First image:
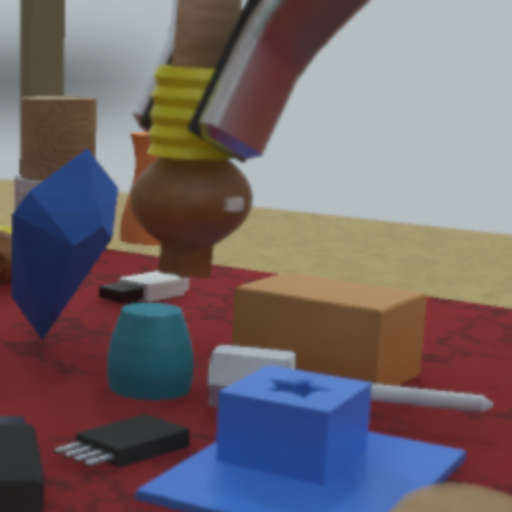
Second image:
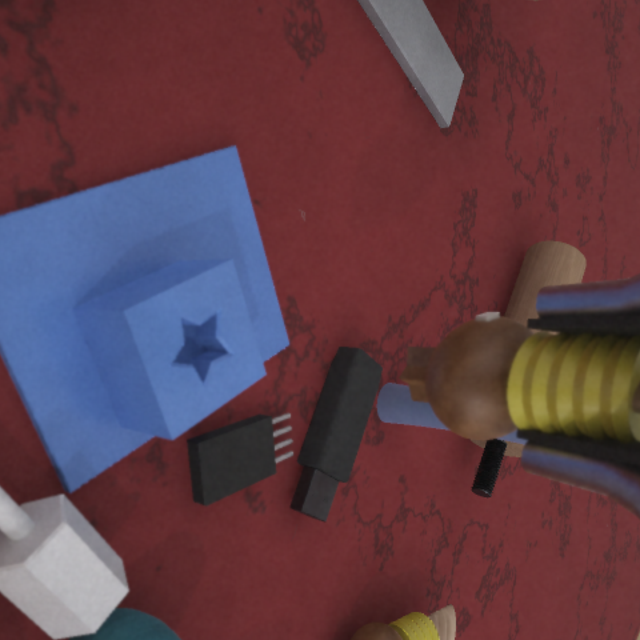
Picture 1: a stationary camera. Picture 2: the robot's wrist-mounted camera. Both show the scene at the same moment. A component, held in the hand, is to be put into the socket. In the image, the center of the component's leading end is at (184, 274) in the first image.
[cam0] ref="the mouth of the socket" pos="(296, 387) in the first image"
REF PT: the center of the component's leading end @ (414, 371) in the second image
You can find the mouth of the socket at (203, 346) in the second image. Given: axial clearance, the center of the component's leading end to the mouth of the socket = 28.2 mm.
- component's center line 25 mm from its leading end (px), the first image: (196, 154)
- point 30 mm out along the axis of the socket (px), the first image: (304, 255)
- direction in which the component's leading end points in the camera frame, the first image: [-0.06, 0.97, 0.24]
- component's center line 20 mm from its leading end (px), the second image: (510, 378)
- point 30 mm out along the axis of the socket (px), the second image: (327, 357)
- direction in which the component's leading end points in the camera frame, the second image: [-0.74, -0.05, 0.67]
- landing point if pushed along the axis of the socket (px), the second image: (305, 361)
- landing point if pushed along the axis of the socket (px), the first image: (180, 402)
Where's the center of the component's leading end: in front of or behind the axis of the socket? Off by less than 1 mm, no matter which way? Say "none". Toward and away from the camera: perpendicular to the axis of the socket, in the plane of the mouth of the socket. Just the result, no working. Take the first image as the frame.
in front
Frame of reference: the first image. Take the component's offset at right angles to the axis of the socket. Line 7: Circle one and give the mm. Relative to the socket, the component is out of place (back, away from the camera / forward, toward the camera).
Forward, toward the camera, 16.8 mm
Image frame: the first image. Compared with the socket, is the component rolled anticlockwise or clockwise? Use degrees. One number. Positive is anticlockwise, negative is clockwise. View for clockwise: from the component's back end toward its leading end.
-14
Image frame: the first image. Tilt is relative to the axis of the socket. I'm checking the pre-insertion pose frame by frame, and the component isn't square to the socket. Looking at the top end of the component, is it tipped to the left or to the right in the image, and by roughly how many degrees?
To the right, about 3°
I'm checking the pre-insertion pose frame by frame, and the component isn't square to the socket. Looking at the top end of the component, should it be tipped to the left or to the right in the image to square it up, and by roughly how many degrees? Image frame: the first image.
To the left, about 3°
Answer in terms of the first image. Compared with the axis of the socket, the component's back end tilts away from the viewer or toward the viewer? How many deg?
1° away
